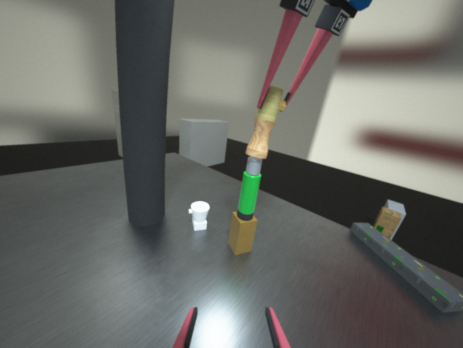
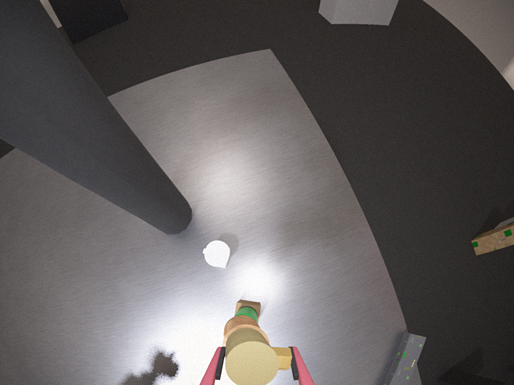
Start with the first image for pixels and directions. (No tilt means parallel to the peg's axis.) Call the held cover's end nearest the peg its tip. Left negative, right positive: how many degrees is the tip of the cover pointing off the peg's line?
-5°

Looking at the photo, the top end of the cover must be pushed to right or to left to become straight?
left

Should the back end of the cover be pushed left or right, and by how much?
Left, 5°

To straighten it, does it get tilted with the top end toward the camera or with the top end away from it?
Top toward

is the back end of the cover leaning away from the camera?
yes

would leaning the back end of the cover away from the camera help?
no
